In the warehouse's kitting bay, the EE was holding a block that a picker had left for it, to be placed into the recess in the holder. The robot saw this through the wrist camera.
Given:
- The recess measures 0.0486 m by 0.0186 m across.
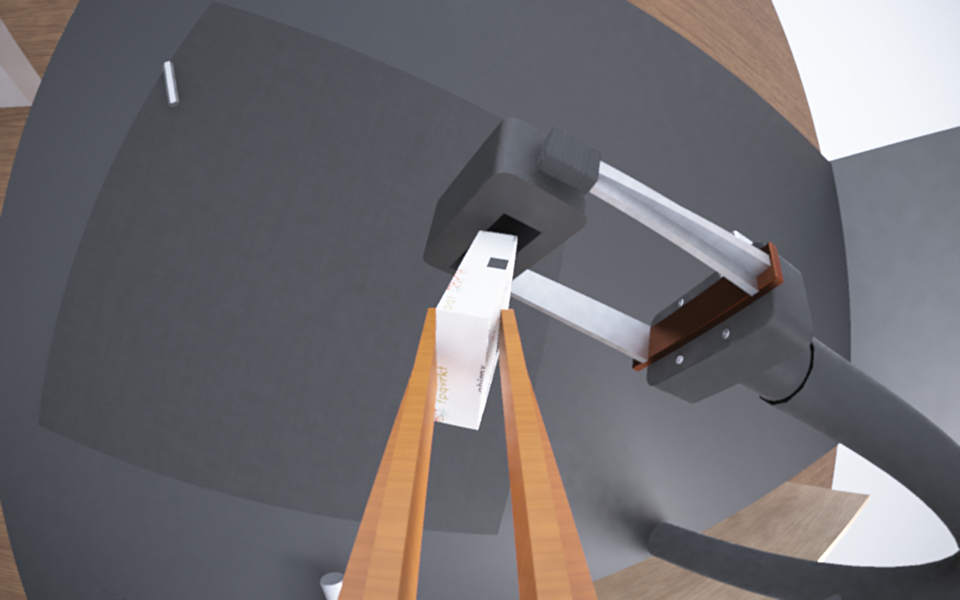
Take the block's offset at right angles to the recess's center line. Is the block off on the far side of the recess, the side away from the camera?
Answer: Yes
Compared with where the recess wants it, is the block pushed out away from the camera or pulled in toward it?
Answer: Pushed out
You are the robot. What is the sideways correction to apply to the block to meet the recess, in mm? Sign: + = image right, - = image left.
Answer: -2.4 mm
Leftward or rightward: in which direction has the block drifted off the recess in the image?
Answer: Rightward
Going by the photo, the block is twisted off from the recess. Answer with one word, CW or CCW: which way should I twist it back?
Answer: CW
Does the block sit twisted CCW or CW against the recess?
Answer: It sits twisted 30° CCW.
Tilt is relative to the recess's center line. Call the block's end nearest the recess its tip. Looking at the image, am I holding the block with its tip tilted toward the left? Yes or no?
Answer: No
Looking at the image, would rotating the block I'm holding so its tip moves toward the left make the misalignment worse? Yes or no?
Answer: No
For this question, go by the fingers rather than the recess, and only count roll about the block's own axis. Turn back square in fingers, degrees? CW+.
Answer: -3°
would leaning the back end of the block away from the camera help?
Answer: yes
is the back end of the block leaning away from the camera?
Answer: no
